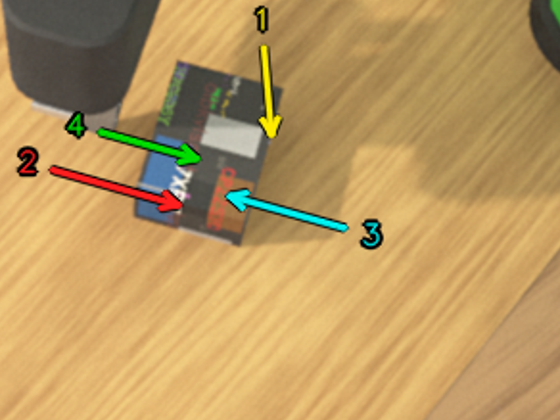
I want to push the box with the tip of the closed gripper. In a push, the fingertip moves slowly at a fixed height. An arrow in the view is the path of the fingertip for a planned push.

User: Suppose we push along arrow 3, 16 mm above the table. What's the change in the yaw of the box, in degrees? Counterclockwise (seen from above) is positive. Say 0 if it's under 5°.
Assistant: -16
